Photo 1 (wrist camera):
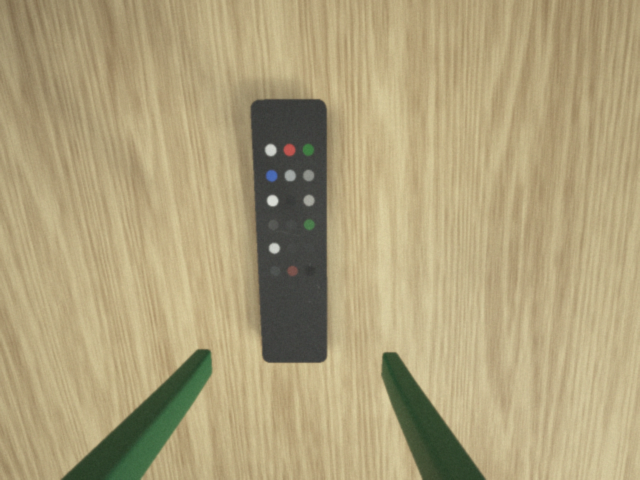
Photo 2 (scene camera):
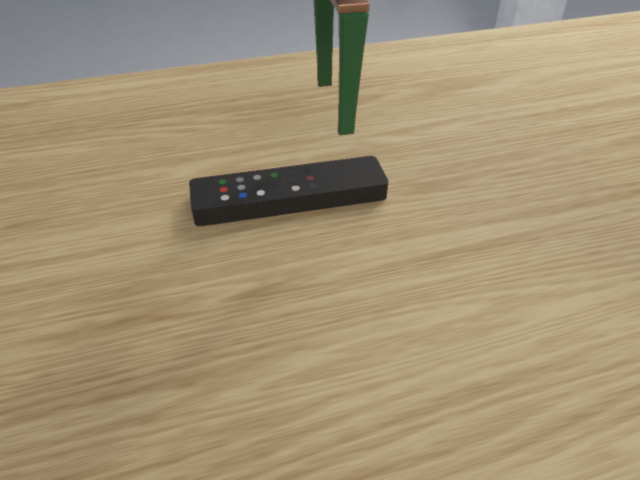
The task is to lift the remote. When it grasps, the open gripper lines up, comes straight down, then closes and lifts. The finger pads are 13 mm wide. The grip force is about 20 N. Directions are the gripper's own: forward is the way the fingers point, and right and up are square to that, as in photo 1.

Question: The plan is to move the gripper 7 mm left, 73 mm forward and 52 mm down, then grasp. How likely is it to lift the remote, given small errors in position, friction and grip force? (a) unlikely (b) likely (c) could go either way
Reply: a

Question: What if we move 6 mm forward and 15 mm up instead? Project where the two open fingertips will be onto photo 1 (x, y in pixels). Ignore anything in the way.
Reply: [215, 325] and [380, 328]

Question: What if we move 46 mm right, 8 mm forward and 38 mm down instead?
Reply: [313, 421] and [464, 423]

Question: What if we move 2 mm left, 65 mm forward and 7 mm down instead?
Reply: [248, 313] and [357, 315]

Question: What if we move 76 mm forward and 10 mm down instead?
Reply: [255, 310] and [357, 311]

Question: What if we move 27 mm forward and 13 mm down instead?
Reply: [233, 352] and [369, 354]

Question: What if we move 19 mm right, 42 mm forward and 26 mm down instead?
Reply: [272, 357] and [394, 359]

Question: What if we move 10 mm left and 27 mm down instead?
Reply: [194, 413] and [357, 416]

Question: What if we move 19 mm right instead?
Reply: [254, 363] and [424, 365]
